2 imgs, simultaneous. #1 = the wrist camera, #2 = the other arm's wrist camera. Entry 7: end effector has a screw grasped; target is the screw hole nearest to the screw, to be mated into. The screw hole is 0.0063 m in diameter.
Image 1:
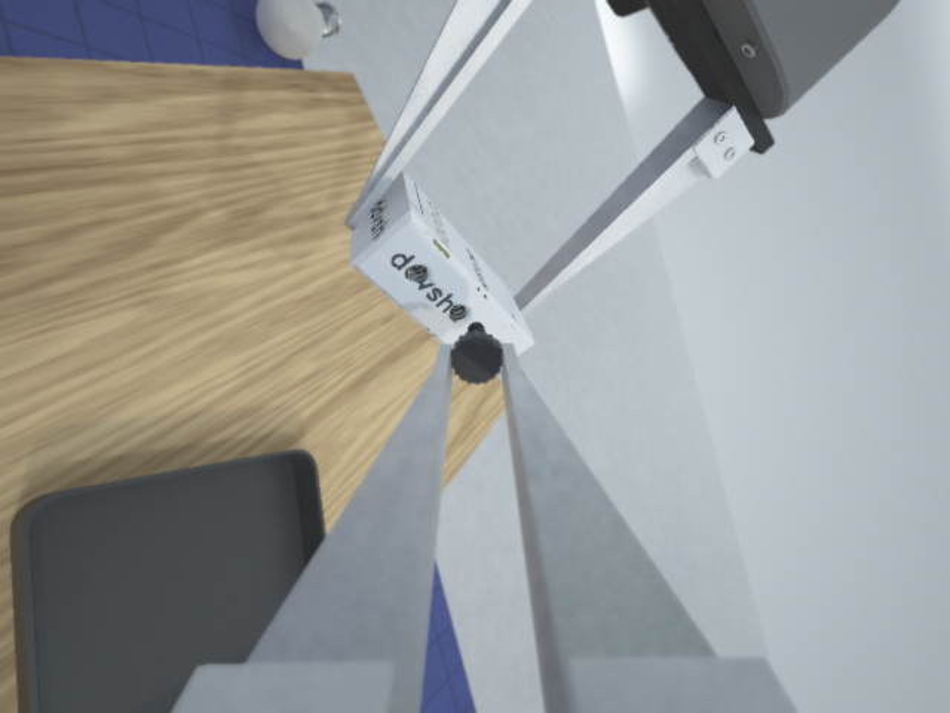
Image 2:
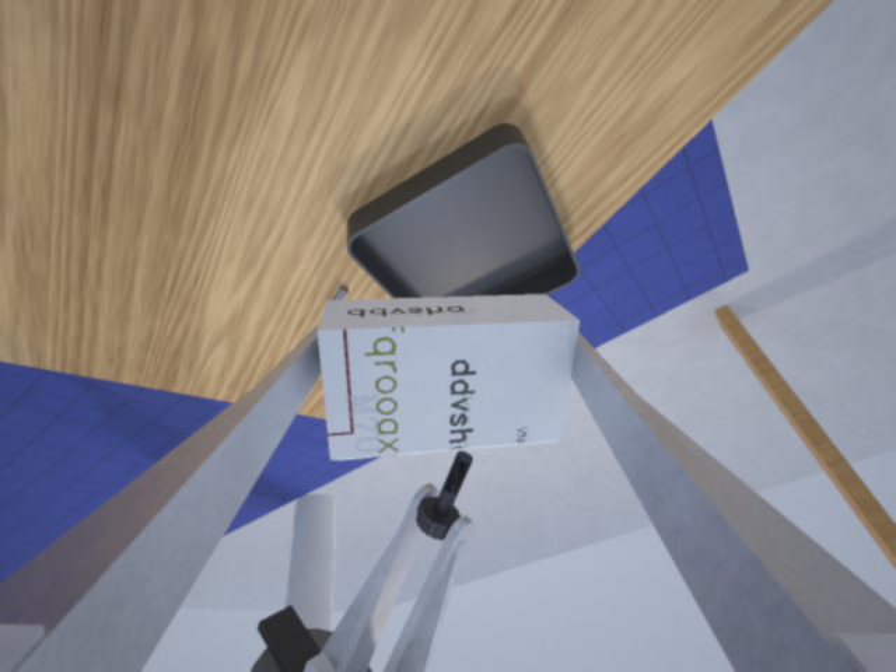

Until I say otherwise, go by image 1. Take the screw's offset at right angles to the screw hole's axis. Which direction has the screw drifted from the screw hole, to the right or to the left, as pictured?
It has drifted to the right.
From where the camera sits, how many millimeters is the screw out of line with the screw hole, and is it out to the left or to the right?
4.1 mm, to the right
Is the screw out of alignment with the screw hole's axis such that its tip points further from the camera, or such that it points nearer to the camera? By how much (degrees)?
20° further
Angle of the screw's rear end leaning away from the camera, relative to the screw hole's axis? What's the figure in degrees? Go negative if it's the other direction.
-20
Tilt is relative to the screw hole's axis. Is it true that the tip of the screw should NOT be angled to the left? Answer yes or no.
no
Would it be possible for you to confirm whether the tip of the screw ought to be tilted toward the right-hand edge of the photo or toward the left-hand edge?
It ought to be tilted toward the left-hand edge.
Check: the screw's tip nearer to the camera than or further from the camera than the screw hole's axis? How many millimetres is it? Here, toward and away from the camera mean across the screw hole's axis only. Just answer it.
2.3 mm further
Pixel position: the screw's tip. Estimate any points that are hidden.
(476, 329)
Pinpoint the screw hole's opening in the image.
(458, 314)
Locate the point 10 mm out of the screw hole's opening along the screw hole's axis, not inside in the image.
(463, 331)
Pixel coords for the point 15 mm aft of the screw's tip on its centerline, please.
(476, 345)
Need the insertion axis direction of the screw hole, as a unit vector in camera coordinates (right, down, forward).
[-0.19, -0.62, 0.76]
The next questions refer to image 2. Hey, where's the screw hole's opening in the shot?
(453, 430)
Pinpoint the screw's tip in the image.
(465, 455)
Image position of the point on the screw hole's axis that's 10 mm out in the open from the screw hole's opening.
(452, 455)
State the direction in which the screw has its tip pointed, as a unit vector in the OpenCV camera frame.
[0.35, -0.90, -0.25]
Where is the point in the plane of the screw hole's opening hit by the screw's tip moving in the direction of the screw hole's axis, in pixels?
(466, 434)
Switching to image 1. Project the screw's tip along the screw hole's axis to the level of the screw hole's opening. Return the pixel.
(471, 316)
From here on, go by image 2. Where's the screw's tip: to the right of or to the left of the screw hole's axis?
right
